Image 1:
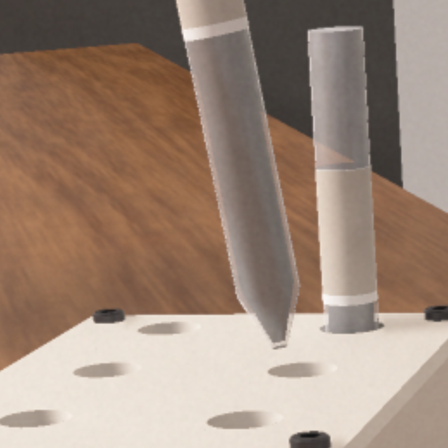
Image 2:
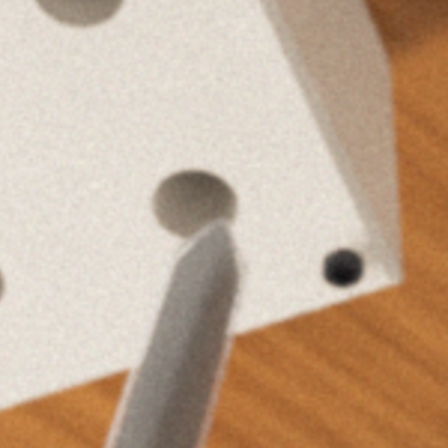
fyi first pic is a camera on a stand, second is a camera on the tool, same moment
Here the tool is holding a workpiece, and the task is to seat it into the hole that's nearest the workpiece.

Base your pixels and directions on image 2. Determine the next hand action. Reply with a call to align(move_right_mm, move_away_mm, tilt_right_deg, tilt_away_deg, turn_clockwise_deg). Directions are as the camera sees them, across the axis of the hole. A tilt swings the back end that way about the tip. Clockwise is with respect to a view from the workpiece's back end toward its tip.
align(-3.2, 4.1, 6, -5, 0)
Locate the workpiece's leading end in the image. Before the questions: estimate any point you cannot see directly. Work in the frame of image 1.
(279, 347)
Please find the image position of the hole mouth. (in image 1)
(244, 419)
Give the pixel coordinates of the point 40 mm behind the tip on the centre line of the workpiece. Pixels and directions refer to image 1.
(218, 40)
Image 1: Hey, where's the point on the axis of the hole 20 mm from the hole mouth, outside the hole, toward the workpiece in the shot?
(234, 268)
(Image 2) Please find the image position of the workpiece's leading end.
(221, 226)
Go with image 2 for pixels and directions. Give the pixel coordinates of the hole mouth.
(195, 205)
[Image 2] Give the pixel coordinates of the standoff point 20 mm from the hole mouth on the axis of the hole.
(178, 315)
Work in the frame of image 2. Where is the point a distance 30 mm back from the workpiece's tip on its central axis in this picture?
(159, 434)
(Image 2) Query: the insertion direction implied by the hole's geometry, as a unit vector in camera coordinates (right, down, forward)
[-0.06, -0.51, 0.86]
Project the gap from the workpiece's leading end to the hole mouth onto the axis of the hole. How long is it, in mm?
9 mm
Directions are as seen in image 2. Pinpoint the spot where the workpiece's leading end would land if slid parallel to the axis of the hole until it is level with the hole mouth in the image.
(227, 179)
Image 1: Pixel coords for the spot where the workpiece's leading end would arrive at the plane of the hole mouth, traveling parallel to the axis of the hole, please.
(284, 416)
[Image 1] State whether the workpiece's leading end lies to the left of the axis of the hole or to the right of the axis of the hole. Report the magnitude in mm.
right, 5 mm
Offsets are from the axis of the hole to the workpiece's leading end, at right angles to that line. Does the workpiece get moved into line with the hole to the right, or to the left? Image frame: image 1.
left
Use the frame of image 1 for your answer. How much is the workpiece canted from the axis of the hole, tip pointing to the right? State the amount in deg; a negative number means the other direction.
8
